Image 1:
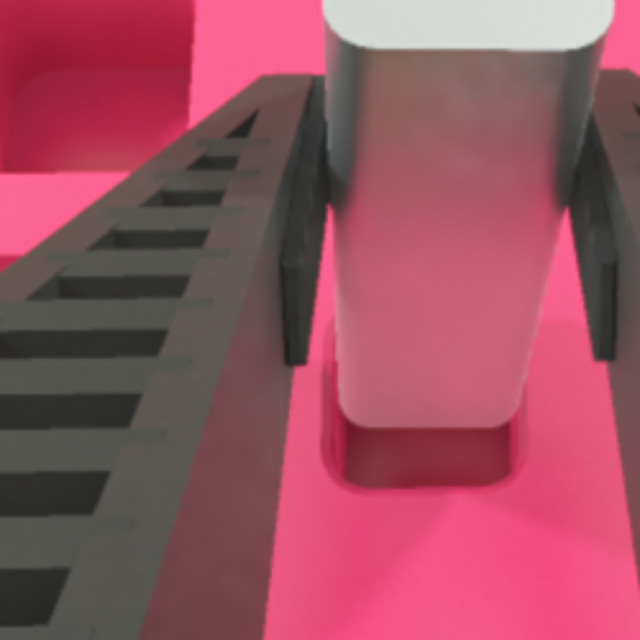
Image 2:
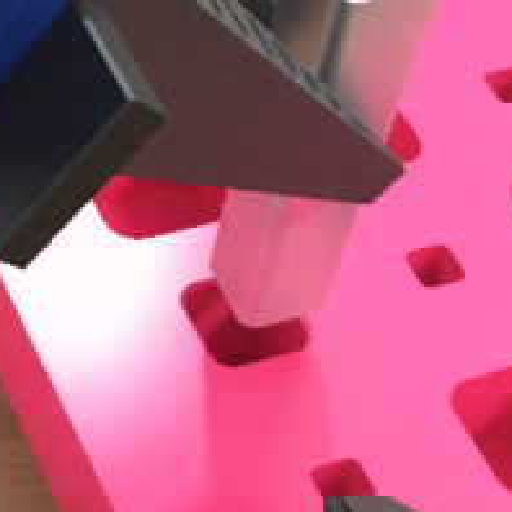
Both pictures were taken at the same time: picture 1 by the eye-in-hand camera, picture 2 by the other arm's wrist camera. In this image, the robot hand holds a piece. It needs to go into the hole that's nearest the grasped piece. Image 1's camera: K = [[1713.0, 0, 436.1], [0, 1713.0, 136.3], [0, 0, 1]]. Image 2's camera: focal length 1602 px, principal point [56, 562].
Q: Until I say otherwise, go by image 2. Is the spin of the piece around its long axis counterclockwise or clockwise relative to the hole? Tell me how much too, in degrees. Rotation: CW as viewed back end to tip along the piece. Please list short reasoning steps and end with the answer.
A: Across its tip, its midline runs from [223, 293] to [312, 270]
Matched to the hole, that would run from [223, 293] to [312, 270]
So it's rolled about 0°
Answer: 0°

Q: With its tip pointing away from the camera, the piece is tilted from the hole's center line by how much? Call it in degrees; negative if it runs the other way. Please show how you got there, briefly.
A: Tip at [268, 281]
50 mm back along its center line: [331, 76]
If it were straight, that would be at [323, 65]
The difference has a component of 7.8 px towards the camera
At about 4.28 px/mm, that's 7.8 / 4.28 = 1.8 mm
Its back end leans asin(1.8 / 50) = 2° that way, so its tip points away from the camera
Answer: 2

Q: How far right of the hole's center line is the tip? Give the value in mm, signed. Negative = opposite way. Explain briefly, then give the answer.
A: Tip at [268, 281], hole at [246, 316]
Gap along the axis ≈ 9.5 mm
Pushed straight in, it lands at [259, 316]
Its miss has a component of 12.2 px right
Scale that way ≈ 5.33 px/mm
Offset = 12.2 / 5.33 = 2.3 mm
Answer: 2.3

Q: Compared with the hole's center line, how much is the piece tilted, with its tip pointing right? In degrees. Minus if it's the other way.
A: -2
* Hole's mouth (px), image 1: [424, 393]
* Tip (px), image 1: [428, 341]
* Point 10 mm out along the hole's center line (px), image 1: [422, 361]
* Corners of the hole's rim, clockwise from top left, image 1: [332, 308], [514, 305], [520, 484], [329, 486]
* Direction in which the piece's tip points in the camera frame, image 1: [-0.04, 0.46, 0.88]
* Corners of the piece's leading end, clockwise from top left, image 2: [203, 256], [291, 234], [333, 307], [243, 331]
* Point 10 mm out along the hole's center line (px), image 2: [255, 280]
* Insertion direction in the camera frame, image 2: [-0.06, 0.53, 0.85]
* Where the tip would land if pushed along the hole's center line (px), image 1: [430, 373]
